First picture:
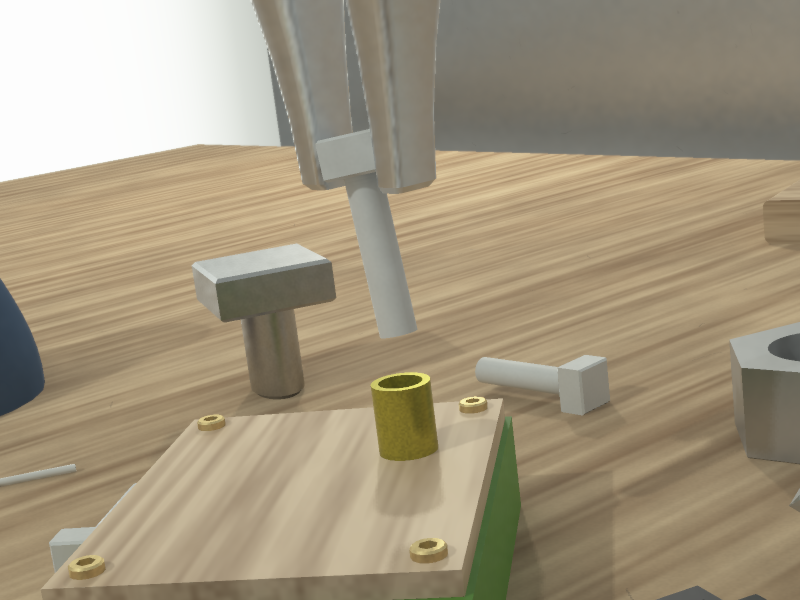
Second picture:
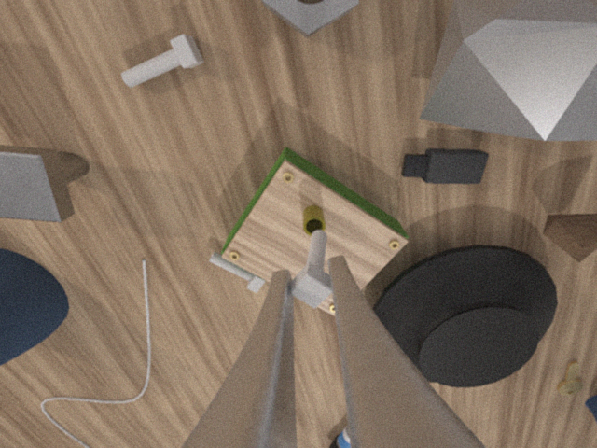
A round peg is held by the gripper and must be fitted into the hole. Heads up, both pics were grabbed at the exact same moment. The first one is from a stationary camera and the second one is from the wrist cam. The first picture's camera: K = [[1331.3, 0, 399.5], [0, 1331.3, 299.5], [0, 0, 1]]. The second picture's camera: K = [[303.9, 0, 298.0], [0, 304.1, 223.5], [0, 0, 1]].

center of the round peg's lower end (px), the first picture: (398, 333)
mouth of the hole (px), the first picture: (400, 381)
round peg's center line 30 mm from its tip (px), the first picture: (361, 169)
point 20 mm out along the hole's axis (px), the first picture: (387, 275)
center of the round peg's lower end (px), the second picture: (319, 236)
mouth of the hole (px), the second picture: (314, 226)
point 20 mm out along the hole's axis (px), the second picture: (316, 249)
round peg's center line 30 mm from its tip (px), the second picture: (312, 280)
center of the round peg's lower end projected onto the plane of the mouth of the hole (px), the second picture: (318, 226)
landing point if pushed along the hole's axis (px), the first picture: (405, 383)
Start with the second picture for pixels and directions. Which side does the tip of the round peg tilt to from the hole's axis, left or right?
right
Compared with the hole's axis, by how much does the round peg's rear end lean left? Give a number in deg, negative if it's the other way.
8
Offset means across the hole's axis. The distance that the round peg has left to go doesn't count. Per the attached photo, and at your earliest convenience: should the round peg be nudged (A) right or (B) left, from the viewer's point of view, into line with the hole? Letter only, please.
B
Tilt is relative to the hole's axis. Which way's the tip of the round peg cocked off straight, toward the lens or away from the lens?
Toward
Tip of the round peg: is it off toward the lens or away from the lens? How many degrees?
Toward the lens, 2°
